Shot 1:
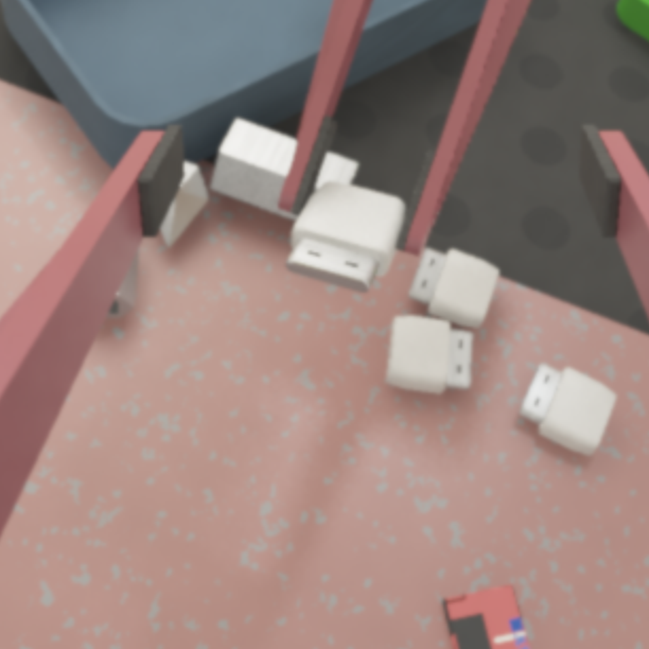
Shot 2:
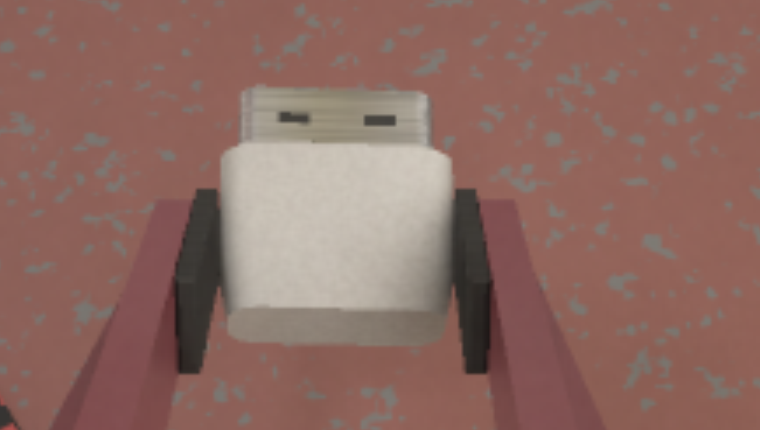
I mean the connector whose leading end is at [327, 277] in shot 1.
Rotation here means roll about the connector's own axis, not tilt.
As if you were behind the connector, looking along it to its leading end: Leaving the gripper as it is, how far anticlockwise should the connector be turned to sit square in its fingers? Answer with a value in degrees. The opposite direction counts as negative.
4.5

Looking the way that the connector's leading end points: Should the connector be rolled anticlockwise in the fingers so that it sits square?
yes
